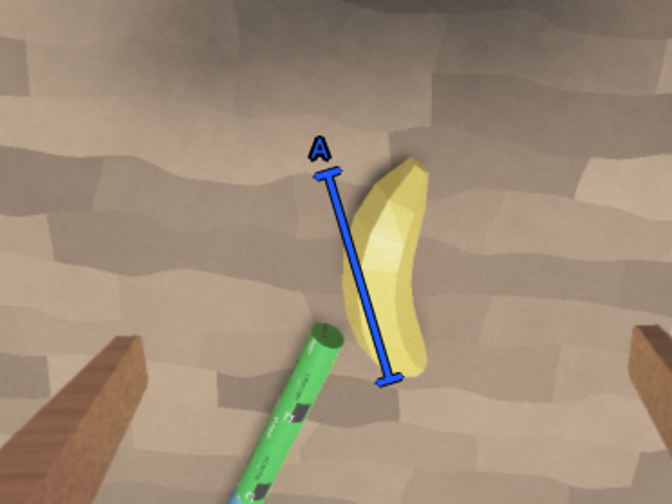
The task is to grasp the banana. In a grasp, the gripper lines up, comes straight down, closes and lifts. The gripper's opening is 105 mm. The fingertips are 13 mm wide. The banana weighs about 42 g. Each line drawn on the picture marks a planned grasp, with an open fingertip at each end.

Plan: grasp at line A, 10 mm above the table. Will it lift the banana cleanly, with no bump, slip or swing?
No.
